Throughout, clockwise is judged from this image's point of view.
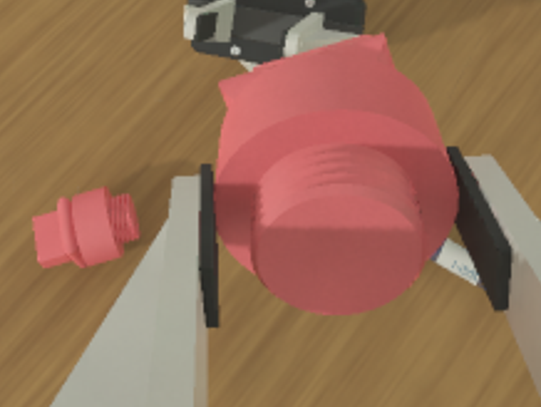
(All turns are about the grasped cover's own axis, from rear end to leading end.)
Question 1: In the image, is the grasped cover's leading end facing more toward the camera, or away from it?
away
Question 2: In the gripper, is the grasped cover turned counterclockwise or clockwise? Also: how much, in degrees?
counterclockwise, 15.8 deg
